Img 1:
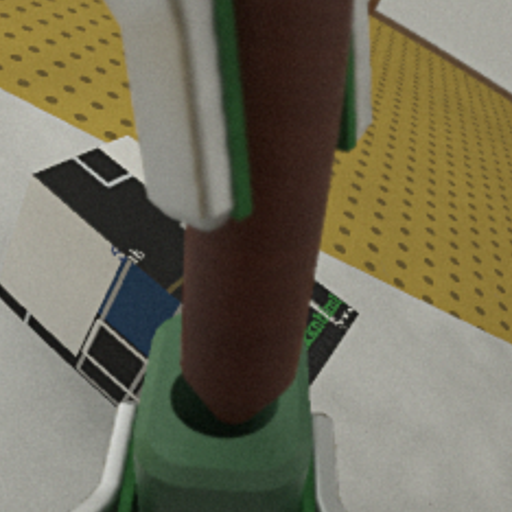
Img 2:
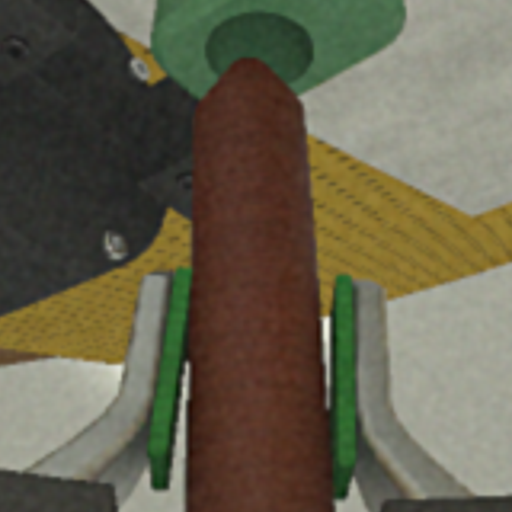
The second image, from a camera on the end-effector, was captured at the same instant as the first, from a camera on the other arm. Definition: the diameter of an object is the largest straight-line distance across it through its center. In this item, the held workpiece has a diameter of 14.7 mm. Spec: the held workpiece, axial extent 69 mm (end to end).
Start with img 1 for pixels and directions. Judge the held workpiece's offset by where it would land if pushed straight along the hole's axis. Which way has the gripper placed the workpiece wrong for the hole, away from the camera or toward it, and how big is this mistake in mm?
Toward the camera, 3 mm.
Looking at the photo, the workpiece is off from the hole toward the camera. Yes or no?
Yes
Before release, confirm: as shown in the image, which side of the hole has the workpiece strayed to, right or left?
Right
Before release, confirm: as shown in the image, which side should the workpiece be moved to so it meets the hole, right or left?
Left
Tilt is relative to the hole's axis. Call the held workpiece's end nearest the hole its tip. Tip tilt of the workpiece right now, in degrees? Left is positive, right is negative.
+2°
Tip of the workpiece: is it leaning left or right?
Left.
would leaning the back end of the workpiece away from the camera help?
no
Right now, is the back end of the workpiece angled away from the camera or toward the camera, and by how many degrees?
Away from the camera, 2 degrees
